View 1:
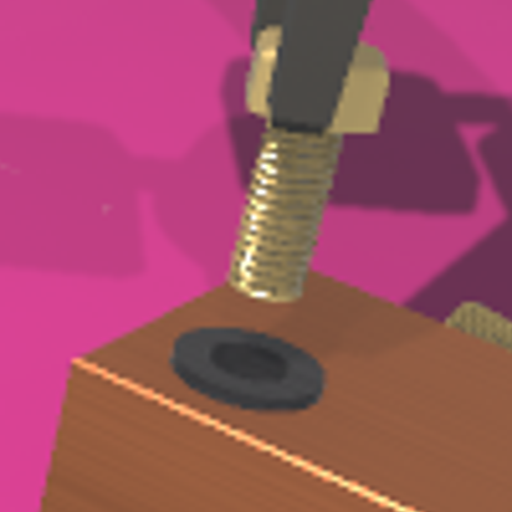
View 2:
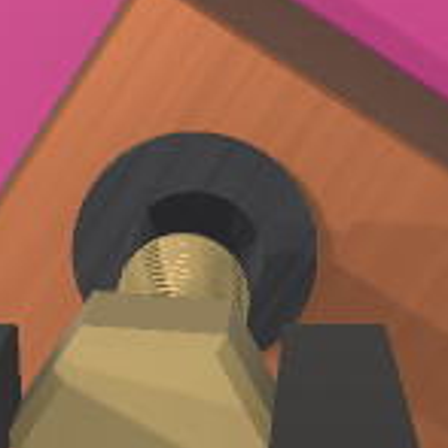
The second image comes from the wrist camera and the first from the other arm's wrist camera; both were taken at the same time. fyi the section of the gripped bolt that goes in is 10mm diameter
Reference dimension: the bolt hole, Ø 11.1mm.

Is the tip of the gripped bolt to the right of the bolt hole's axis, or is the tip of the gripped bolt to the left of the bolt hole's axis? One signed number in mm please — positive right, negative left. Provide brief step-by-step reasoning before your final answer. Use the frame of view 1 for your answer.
Tip at (264, 286), bolt hole at (249, 361)
Gap along the axis ≈ 10.7 mm
Pushed straight in, it lands at (245, 361)
Its miss has a component of 4.0 px left
Scale that way ≈ 7.82 px/mm
Offset = 4.0 / 7.82 = 0.5 mm
Answer: -0.5
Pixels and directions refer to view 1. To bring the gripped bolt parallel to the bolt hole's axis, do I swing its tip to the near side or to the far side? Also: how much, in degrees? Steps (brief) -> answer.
Tip at (264, 286)
10 mm back along its center line: (283, 214)
If it were straight, that would be at (283, 214)
The difference has a component of 0.1 px to the far side
At about 2.86 px/mm, that's 0.1 / 2.86 = 0.0 mm
Its rear end leans asin(0.0 / 10) = 0° that way
Answer: 0°
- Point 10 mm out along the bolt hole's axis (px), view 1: (267, 292)
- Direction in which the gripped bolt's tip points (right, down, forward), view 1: [-0.14, 0.87, 0.48]
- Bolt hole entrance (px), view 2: (194, 256)
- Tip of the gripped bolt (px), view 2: (184, 291)
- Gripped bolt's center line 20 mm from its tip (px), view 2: (163, 384)
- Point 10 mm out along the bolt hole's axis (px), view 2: (185, 295)
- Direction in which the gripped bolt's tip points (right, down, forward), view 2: [0.00, -0.30, 0.95]
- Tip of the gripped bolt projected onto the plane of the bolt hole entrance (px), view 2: (194, 250)
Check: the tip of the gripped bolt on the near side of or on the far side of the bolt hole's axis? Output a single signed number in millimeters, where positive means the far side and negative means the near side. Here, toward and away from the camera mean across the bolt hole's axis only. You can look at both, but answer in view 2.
-0.5
